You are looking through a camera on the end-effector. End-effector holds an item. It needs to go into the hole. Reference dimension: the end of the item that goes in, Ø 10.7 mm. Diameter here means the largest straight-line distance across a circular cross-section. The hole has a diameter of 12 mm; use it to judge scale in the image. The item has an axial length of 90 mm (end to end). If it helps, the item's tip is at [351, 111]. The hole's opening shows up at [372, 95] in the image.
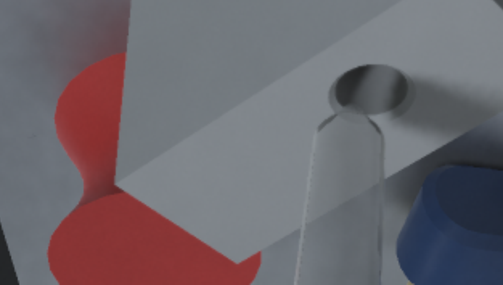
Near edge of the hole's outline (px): [369, 69]
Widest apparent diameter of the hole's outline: 74 px
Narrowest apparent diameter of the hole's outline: 51 px
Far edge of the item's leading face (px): [352, 118]
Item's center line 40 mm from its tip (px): [338, 275]
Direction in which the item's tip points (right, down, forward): [0.09, -0.35, 0.93]
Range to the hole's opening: 20.1 cm
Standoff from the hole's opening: 7.8 mm
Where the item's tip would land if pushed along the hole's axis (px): [347, 74]

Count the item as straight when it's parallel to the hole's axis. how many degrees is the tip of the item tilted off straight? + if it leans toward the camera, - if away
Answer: -18°

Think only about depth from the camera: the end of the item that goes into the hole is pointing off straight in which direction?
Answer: Away from the camera

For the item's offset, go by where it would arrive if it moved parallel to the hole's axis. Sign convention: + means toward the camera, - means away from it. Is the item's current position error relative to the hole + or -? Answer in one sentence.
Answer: The error is +.

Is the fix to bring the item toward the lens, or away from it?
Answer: Away from the lens, 5.3 mm.

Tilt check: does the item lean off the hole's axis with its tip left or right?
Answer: Right

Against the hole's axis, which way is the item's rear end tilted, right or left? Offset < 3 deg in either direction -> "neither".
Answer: Left
